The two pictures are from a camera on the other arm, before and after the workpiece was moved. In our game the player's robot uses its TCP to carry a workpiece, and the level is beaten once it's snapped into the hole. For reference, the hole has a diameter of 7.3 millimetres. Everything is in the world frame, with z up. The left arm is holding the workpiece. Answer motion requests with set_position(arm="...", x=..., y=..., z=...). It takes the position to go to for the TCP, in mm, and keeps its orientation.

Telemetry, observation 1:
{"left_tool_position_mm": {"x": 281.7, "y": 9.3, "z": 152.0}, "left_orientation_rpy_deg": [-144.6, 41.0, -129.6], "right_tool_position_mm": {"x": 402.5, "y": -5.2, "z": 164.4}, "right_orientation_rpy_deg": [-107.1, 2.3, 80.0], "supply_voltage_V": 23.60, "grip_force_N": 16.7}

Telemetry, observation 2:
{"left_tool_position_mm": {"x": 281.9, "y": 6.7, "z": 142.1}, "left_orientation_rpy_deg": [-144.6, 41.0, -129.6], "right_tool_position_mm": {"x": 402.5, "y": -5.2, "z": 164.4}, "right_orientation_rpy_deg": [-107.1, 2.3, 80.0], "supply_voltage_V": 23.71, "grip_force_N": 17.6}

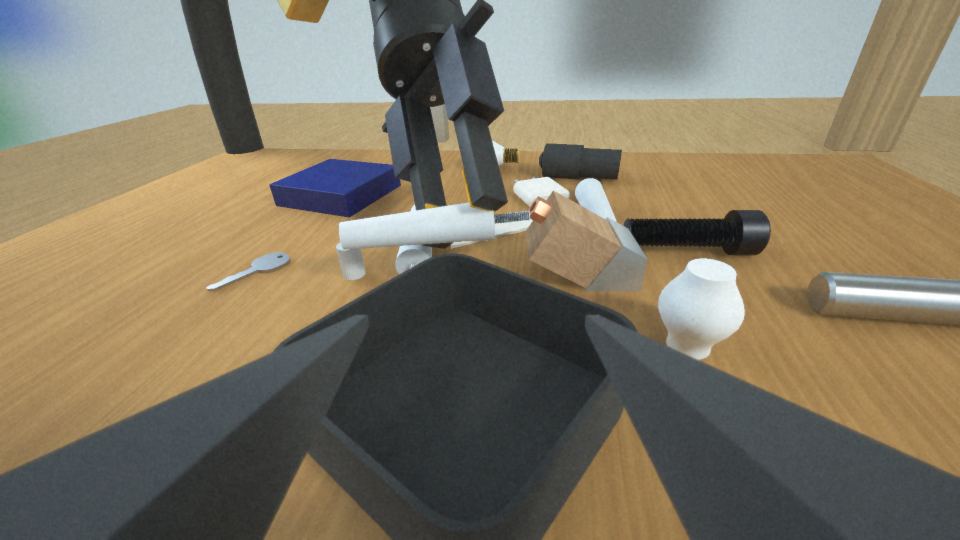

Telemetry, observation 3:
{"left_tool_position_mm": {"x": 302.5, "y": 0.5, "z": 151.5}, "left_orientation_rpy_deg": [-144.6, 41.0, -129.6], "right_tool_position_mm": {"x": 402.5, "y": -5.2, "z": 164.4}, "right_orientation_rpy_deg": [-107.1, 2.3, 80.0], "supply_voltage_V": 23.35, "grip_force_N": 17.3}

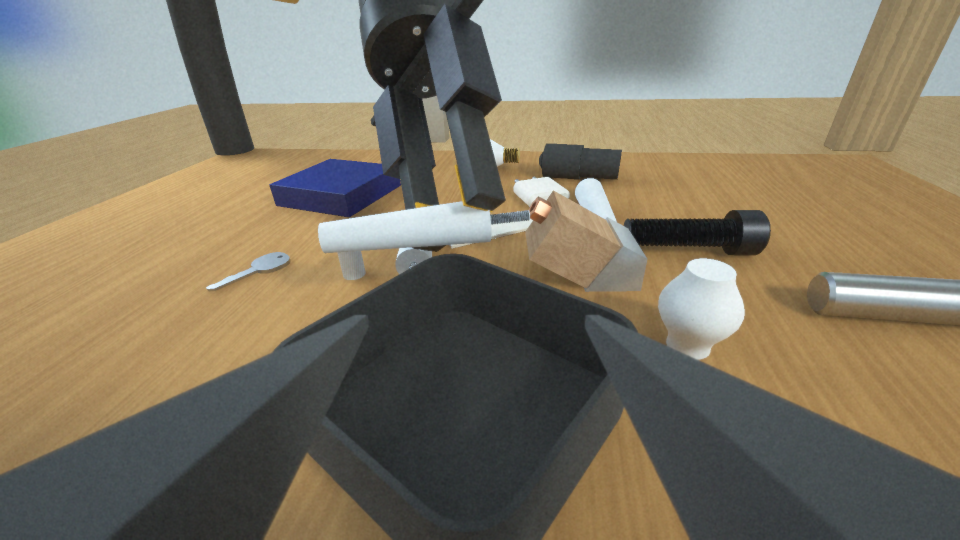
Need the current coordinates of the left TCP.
{"x": 302.5, "y": 0.5, "z": 151.5}
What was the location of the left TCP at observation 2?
{"x": 281.9, "y": 6.7, "z": 142.1}
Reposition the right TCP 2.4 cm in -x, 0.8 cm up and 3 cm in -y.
set_position(arm="right", x=378.5, y=-35.2, z=172.4)
